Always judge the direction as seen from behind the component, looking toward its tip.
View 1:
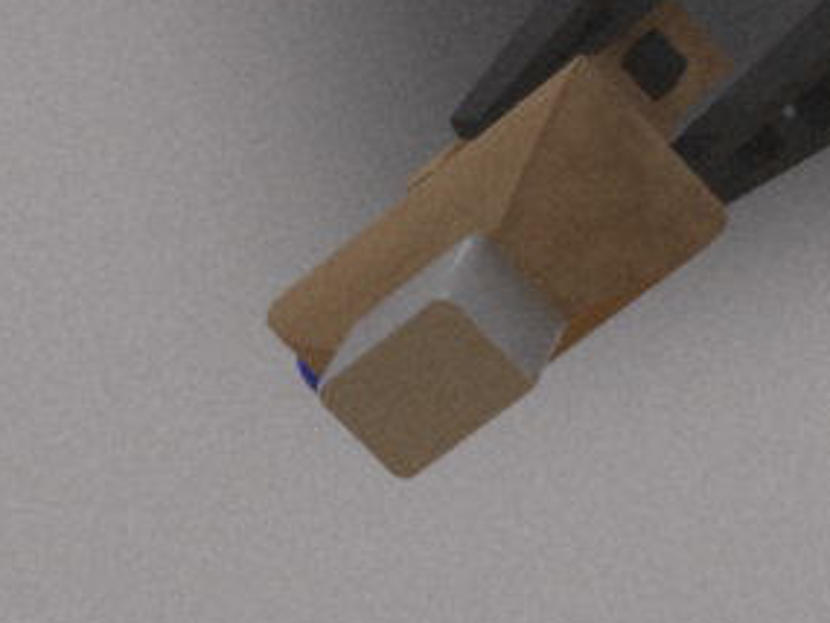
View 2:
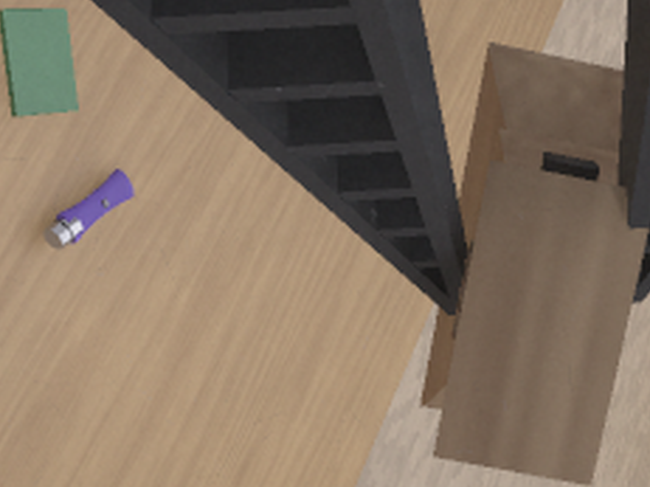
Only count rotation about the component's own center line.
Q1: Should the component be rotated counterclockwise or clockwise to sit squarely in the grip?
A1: Counterclockwise

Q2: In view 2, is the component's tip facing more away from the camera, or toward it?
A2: Away

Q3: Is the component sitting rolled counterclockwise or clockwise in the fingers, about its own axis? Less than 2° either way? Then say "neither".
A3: Clockwise
